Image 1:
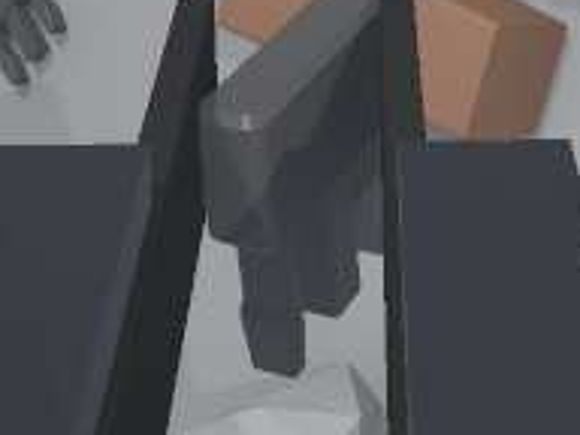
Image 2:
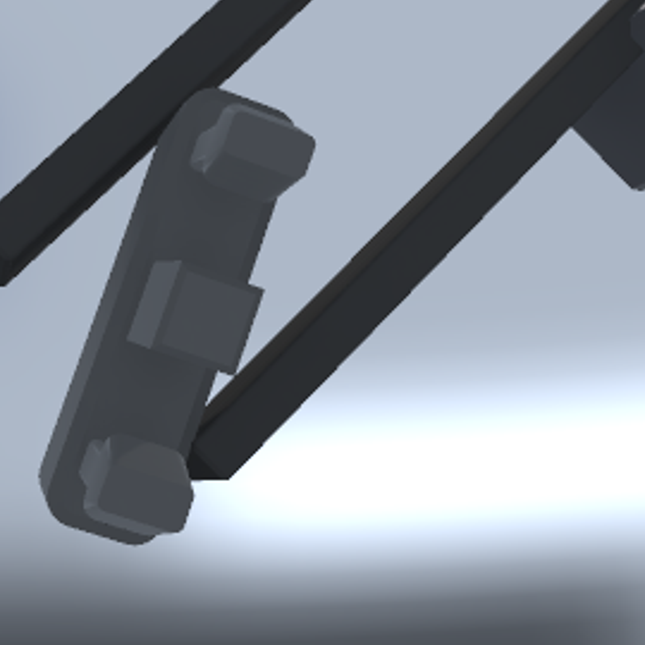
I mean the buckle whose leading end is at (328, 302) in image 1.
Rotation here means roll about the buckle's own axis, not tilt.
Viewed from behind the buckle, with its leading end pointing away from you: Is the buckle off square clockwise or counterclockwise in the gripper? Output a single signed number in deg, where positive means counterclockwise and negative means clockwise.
-27
